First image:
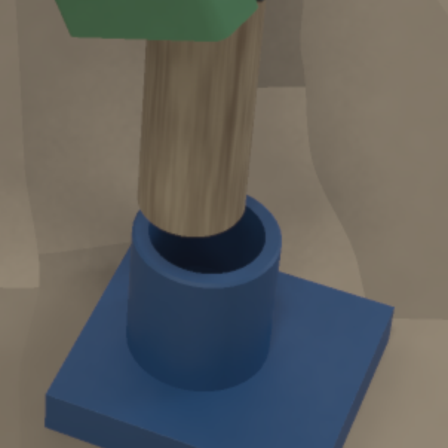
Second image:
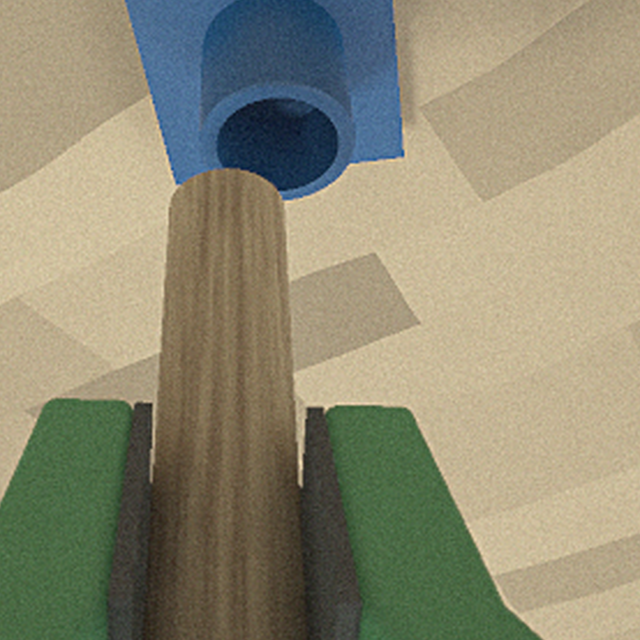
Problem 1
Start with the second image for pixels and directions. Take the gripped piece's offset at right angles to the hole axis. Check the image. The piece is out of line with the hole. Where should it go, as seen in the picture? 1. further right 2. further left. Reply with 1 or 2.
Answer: 1
